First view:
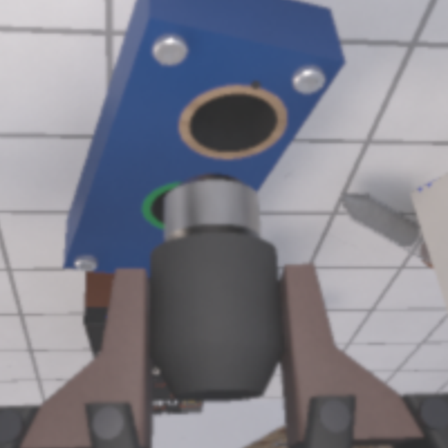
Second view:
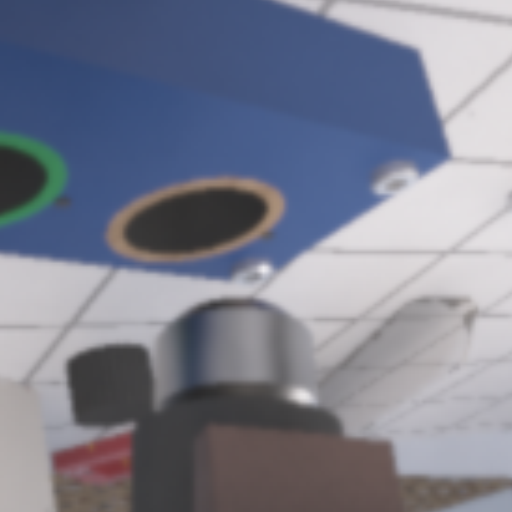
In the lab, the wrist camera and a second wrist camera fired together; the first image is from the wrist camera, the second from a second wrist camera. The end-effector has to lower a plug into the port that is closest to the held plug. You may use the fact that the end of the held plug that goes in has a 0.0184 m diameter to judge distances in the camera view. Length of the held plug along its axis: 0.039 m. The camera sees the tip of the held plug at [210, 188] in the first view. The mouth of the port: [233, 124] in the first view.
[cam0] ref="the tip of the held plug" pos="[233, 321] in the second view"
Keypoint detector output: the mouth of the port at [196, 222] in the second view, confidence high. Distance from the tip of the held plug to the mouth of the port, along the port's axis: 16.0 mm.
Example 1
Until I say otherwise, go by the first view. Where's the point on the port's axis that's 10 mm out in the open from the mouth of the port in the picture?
[237, 161]
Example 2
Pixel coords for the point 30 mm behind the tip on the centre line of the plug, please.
[216, 341]
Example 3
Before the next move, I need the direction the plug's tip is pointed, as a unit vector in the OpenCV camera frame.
[-0.03, -0.90, 0.44]
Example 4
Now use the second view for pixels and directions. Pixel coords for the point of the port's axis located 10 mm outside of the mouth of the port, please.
[211, 294]
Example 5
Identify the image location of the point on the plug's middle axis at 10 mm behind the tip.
[236, 401]
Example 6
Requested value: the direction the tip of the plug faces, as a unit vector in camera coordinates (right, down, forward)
[-0.03, -0.90, 0.44]
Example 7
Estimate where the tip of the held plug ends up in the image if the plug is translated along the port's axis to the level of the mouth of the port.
[207, 200]
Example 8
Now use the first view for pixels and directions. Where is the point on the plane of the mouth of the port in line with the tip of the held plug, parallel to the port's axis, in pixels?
[205, 127]
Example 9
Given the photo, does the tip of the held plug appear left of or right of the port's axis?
left
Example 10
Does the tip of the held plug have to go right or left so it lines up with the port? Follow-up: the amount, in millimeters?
right, 6 mm
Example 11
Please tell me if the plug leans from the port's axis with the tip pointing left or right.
right
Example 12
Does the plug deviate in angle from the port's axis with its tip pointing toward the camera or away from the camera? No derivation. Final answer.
toward
